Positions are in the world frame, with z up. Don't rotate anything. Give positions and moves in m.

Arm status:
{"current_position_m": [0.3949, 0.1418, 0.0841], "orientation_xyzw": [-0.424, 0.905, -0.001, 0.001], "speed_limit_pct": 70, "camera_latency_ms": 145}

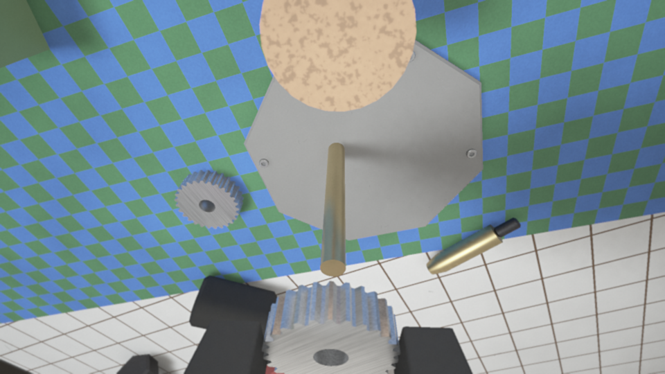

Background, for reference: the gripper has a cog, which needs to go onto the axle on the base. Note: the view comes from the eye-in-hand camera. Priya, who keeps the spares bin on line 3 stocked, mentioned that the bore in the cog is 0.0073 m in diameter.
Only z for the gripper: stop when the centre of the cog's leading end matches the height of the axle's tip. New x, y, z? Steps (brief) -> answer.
Now at [0.3949, 0.1418, 0.0841]
Move by [0.0000, 0.0000, -0.0146]
x: 0.3949 + 0.0000 = 0.3949
y: 0.1418 + 0.0000 = 0.1418
z: 0.0841 - 0.0146 = 0.0695
=> [0.3949, 0.1418, 0.0695]
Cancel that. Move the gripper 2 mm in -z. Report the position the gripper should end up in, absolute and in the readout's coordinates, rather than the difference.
[0.3949, 0.1418, 0.0821]
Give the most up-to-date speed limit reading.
70%
